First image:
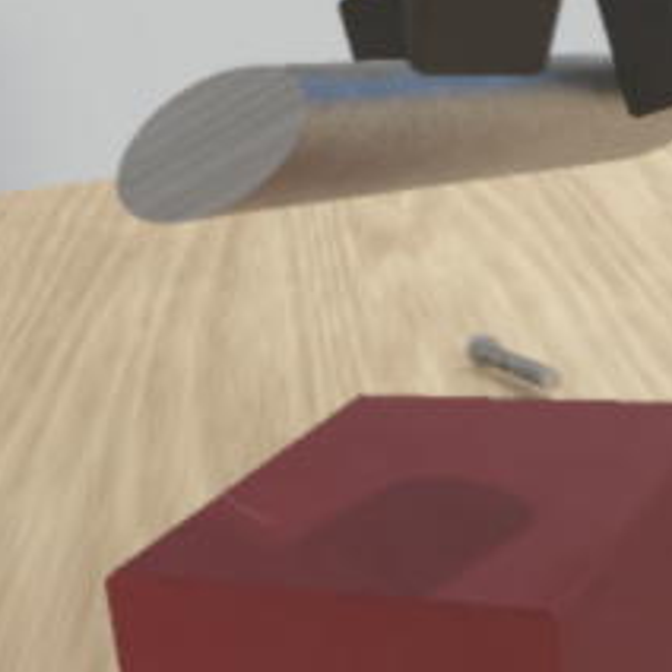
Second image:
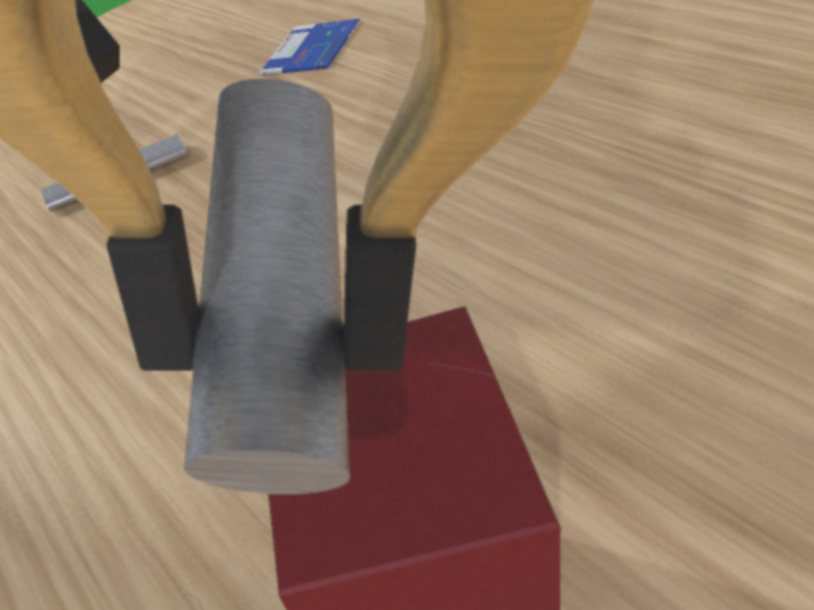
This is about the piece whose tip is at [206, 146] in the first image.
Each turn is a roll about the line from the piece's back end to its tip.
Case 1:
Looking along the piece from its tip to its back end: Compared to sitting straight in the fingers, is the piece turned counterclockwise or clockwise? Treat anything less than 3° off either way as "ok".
Counterclockwise
